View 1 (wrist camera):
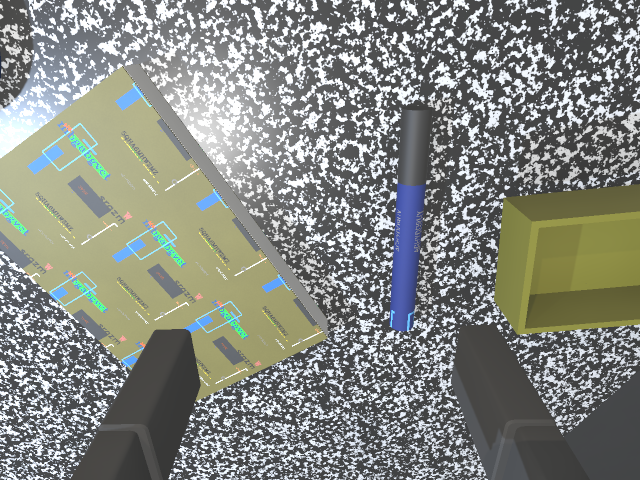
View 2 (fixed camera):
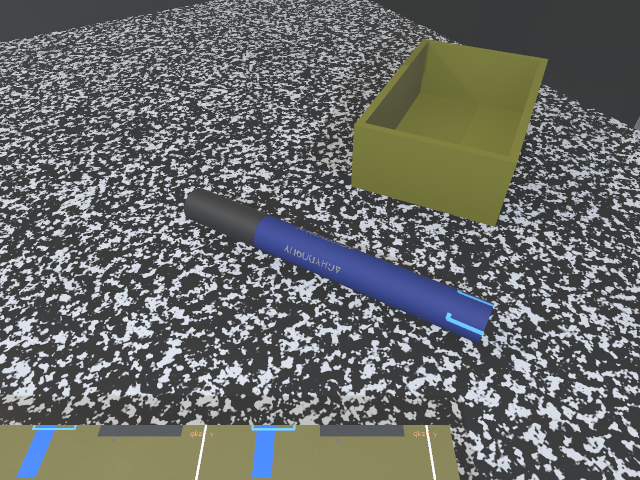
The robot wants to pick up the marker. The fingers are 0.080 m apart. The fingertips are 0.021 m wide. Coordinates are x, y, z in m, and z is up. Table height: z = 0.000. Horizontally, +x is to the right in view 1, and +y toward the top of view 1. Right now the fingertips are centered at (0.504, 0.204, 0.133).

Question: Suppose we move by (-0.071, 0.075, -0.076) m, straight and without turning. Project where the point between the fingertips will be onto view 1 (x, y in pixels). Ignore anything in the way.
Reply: (145, 78)

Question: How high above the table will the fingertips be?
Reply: 0.057 m

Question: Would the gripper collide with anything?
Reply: No
